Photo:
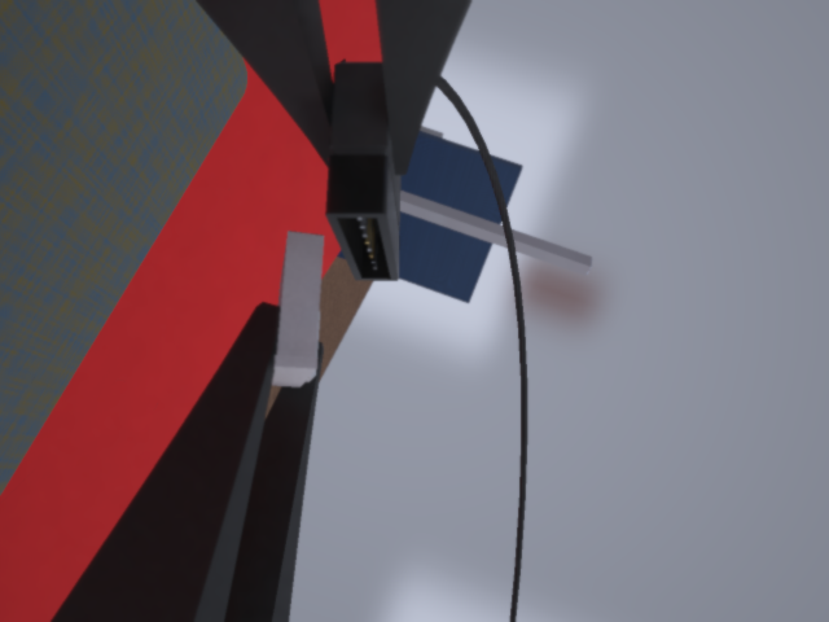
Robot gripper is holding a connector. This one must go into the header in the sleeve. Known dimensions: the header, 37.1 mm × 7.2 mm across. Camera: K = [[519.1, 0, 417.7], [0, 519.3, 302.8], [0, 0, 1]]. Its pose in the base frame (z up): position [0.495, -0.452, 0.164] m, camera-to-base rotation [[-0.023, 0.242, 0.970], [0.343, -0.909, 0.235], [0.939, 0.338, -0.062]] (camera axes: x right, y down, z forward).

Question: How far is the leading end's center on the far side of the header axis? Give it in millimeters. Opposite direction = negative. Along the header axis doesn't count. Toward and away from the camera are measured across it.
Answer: 8.2
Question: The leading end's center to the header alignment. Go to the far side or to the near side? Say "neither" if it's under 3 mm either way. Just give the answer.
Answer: Near side
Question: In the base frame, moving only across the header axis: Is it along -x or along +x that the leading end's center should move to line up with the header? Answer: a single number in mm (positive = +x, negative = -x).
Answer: -5.9
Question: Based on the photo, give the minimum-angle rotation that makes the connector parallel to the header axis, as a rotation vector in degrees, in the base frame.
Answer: [0, 0, 0]
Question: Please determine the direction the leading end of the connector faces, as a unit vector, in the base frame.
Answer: [0.01, 0.95, -0.33]
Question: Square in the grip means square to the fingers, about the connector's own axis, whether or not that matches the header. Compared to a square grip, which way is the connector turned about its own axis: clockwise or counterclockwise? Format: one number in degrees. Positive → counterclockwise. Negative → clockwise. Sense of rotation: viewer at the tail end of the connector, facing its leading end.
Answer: -18
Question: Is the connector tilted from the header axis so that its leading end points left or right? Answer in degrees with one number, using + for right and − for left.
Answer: 0
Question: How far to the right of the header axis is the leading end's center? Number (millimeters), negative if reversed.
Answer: -14.6
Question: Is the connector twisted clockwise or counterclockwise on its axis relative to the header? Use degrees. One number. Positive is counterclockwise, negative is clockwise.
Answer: -18
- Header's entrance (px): [368, 253]
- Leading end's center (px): [299, 262]
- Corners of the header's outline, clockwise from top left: [336, 217], [377, 218], [391, 278], [361, 278]
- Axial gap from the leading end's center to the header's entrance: 0.3 mm
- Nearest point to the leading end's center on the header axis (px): [368, 254]
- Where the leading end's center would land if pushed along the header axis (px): [299, 260]
